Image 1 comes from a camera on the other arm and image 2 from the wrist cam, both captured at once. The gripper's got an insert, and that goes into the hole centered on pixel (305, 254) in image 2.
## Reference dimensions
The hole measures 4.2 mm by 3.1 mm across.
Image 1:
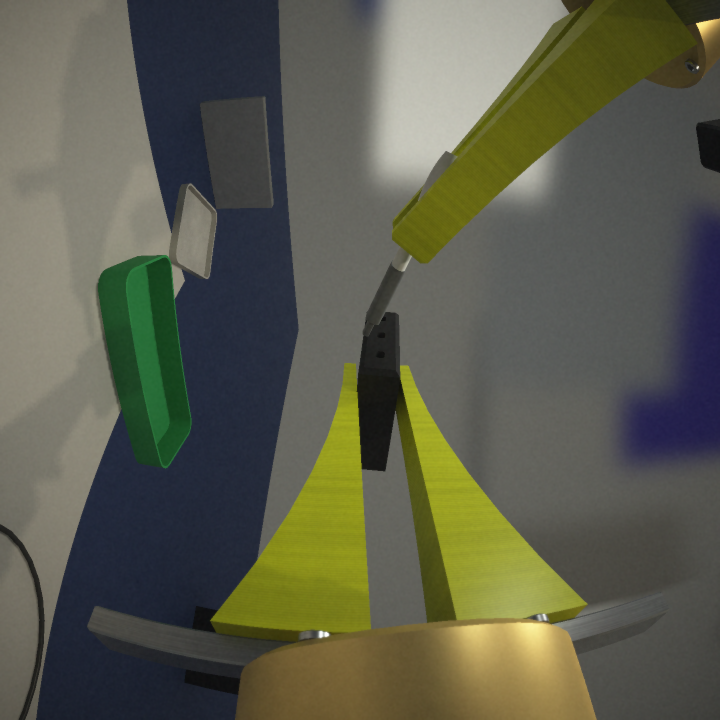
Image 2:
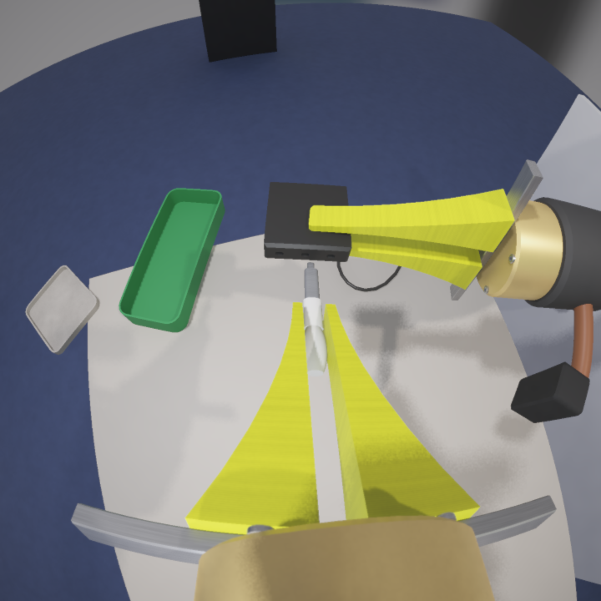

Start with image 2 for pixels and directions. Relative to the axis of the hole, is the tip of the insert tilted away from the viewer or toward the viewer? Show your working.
If it were straight, the insert would be seen about 58° from end-on
It's seen about 39° from end-on
Its back end leans 58 - 39 = 19° toward the viewer, so its tip points away from the viewer
Answer: Away

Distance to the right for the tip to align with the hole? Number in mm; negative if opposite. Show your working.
Tip at [310, 264], hole at [305, 254]
Gap along the axis ≈ 1.9 mm
Pushed straight in, it lands at [310, 261]
Its miss has a component of 5.5 px to the right
Scale that way ≈ 1.88 px/mm
Offset = 5.5 / 1.88 = 2.9 mm
Answer: -2.9

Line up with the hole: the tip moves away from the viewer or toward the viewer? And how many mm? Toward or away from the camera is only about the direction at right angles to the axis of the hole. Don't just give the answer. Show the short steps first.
Image 2: tip at [310, 264], hole at [305, 254]
Image 1: tip at [365, 333], hole at [381, 335]
Let g be the gap along the axis, d the offset away from image 2's camera, and s the offset to the right in image 2
s ≈ 2.9 mm
In image 2 it looks 4.9 mm out along the axis: 0.83 g + 0.56 d - 0.01 s = 4.9
In image 1 it looks -5.6 mm across the axis (right is positive): -1.0 d + 0.1 s = -5.6
Solving: g = 2.0 mm, d = 5.9 mm
Answer: 5.9 mm toward

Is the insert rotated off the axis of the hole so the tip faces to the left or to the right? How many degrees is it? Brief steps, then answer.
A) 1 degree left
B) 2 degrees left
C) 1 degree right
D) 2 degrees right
Tip at [310, 264]
50 mm back along its center line: [313, 337]
If it were straight, that would be at [309, 354]
The difference has a component of 3.4 px to the right
At about 2.22 px/mm, that's 3.4 / 2.22 = 1.5 mm
Its back end leans asin(1.5 / 50) = 2° that way, so its tip points to the left
Answer: B

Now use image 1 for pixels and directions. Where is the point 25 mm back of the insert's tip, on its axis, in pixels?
[394, 273]

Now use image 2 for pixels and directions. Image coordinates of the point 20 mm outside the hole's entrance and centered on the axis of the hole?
[304, 288]

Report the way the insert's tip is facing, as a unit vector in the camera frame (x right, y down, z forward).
[0.01, -0.70, 0.72]

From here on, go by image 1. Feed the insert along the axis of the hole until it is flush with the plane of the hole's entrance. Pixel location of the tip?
[365, 338]
